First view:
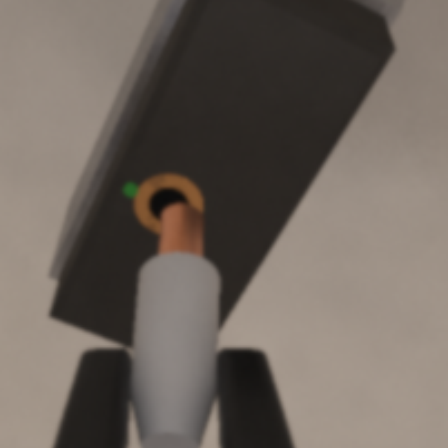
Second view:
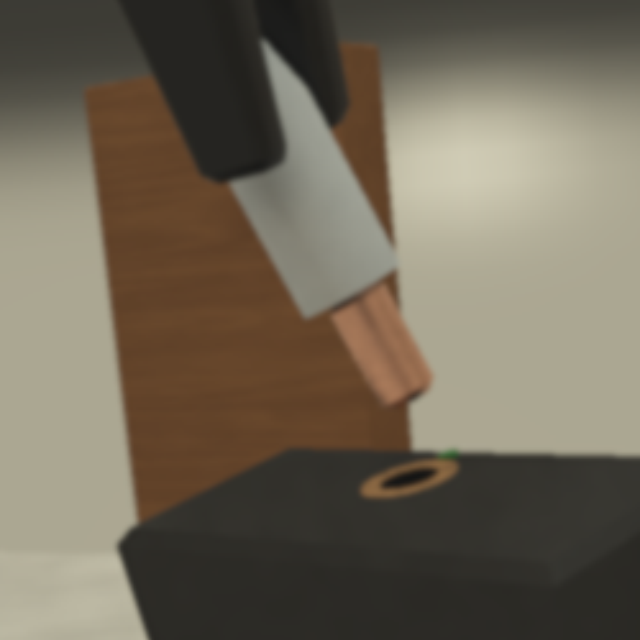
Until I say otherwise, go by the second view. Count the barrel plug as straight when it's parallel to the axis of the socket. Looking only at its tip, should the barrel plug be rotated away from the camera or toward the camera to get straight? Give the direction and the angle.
Away from the camera, 6°

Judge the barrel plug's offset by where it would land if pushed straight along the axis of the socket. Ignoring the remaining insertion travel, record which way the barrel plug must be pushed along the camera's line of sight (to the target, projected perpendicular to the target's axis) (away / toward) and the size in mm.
Away, 3 mm

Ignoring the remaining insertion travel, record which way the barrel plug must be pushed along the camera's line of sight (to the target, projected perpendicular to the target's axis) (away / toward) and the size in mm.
Away, 3 mm

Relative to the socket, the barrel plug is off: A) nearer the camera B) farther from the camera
A

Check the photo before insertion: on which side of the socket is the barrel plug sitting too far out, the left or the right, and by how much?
The right, 2 mm

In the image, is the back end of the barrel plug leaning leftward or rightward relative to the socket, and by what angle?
Leftward, 14°
